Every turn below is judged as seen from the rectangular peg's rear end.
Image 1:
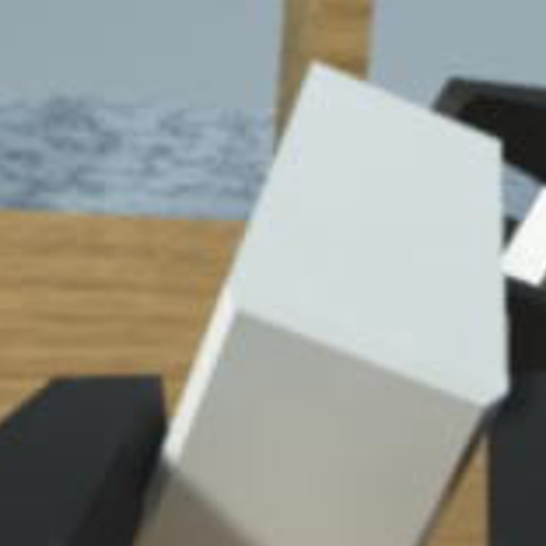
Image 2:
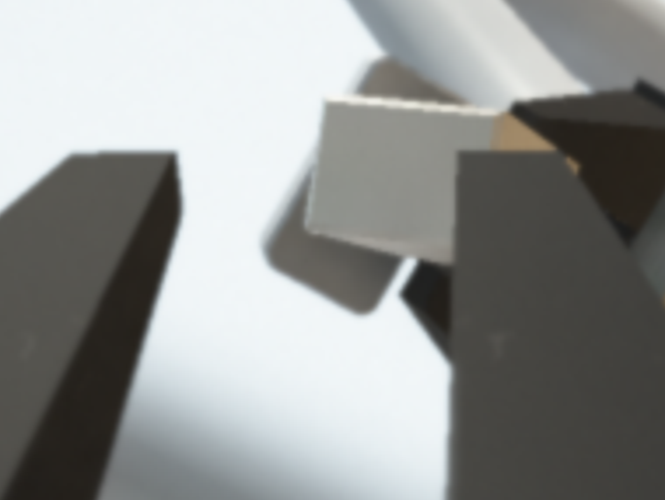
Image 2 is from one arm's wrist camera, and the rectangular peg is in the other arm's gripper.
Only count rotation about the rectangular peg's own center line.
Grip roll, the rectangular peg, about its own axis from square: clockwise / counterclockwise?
clockwise

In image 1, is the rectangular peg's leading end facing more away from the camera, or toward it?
away
